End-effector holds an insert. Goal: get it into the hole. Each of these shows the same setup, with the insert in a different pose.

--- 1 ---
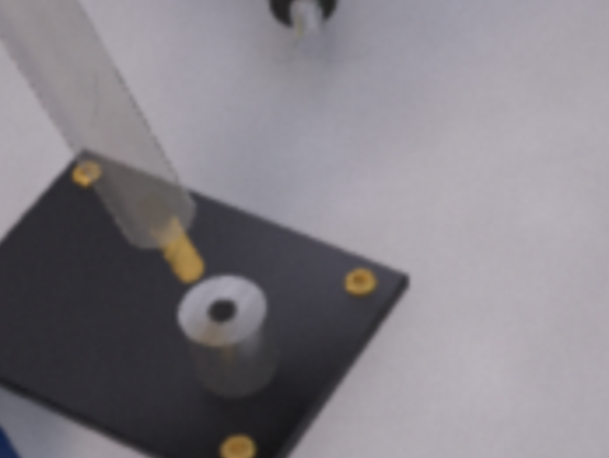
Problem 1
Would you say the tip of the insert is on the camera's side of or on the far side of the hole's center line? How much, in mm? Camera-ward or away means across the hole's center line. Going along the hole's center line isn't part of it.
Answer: 3 mm to the far side
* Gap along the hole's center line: 6 mm

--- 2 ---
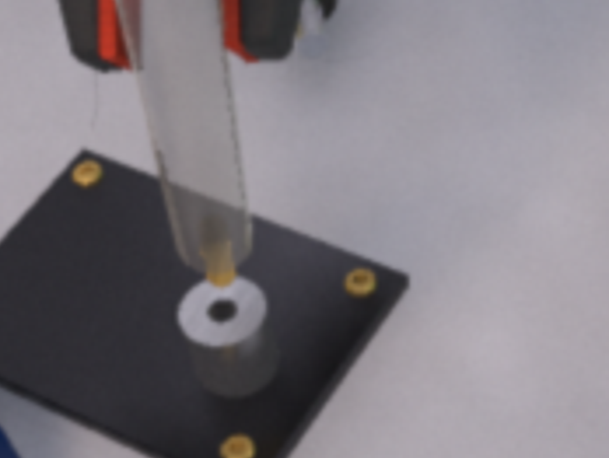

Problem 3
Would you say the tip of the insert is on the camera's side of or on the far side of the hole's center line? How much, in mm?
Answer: 1 mm to the camera's side
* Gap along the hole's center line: 8 mm

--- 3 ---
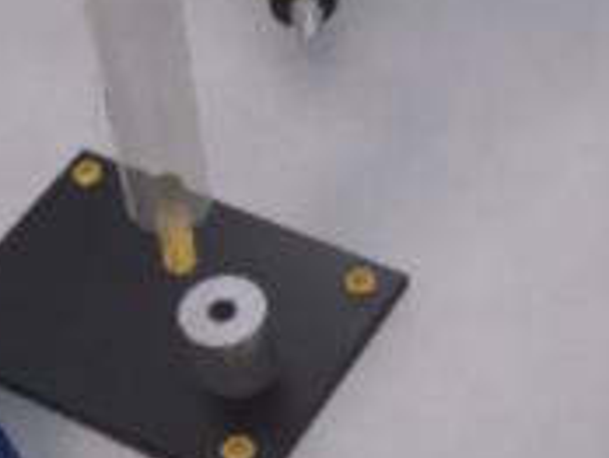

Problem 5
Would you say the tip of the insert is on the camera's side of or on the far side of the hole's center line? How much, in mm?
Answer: 7 mm to the camera's side
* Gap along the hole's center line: 20 mm

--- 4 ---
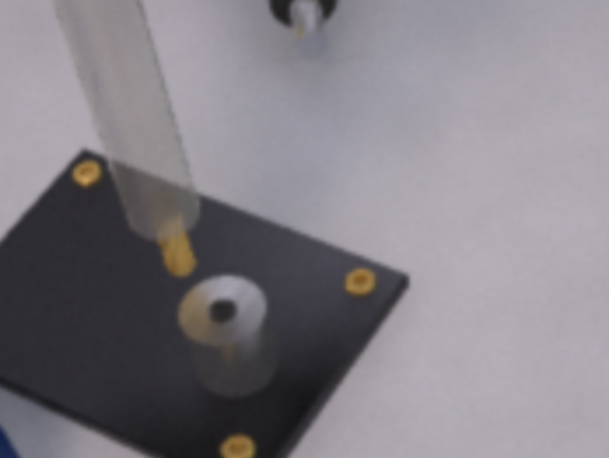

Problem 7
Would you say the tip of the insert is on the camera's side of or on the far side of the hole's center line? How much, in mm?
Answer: 9 mm to the far side
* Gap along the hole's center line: 2 mm
